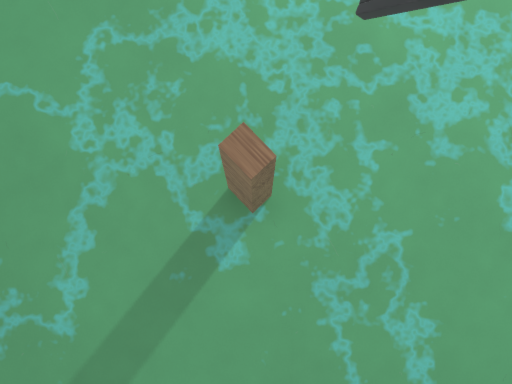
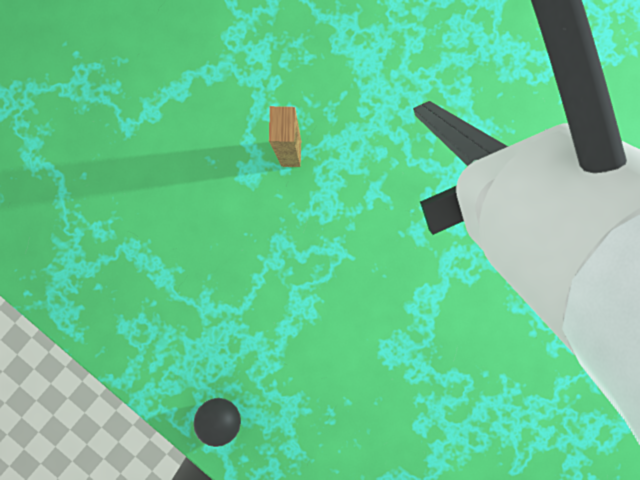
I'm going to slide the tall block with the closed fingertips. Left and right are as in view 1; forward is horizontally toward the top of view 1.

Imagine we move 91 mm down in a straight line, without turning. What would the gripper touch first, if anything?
Nothing
